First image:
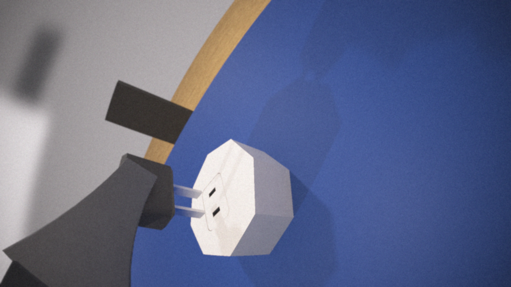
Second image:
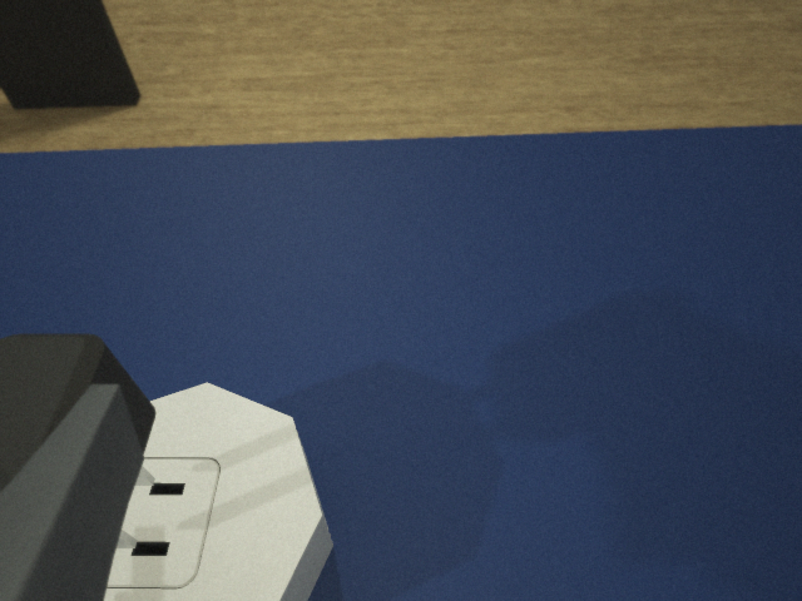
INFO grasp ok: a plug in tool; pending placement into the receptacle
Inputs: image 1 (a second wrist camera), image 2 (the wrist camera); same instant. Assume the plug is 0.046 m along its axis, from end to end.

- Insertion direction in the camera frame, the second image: [0.00, 0.62, 0.78]
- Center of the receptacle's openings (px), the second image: (159, 517)
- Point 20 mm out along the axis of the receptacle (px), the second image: (122, 486)

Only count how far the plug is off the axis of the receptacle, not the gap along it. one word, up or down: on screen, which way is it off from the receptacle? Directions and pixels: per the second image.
down

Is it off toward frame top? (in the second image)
No
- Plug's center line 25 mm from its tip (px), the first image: (157, 195)
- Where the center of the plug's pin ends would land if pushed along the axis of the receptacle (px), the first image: (211, 206)
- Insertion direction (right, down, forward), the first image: [0.74, 0.30, 0.60]

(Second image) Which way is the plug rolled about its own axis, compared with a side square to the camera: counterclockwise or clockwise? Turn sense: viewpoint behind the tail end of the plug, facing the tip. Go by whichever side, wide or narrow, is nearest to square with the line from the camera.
Counterclockwise
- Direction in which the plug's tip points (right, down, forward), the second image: [0.00, 0.62, 0.78]
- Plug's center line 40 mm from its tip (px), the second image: (27, 431)
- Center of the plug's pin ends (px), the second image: (131, 512)
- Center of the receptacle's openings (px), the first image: (214, 201)
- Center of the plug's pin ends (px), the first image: (201, 204)
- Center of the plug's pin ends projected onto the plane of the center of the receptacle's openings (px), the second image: (142, 521)
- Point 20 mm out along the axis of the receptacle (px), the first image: (180, 195)

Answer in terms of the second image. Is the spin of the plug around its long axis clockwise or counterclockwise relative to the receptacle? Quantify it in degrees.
Counterclockwise, 0.4°

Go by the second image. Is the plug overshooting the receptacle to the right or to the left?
left

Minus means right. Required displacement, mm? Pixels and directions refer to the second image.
-3.6 mm

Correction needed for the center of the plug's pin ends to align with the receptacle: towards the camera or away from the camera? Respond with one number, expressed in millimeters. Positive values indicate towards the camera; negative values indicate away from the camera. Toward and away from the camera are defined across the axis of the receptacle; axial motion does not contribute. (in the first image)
2.4

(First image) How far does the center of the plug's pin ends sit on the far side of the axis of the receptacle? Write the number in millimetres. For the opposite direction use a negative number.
2.4
